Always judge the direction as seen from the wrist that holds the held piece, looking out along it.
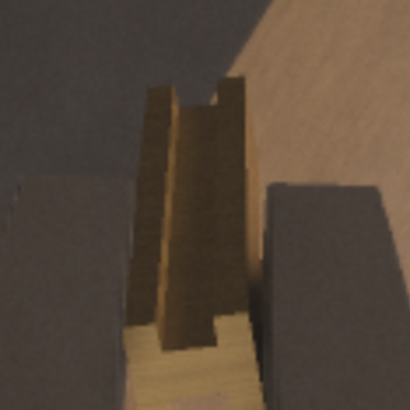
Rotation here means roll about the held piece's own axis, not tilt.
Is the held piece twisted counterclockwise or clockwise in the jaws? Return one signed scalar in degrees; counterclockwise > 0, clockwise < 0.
+11

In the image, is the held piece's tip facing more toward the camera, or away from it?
Away

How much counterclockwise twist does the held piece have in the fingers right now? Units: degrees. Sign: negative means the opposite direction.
+11
